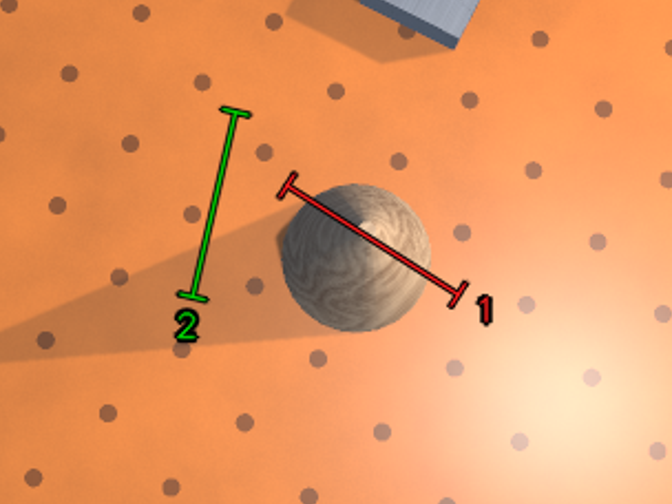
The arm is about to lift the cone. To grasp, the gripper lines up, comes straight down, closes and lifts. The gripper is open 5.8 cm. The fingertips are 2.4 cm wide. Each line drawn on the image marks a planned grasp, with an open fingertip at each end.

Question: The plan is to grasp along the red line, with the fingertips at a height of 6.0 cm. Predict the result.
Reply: It's held firmly, and lifts cleanly.
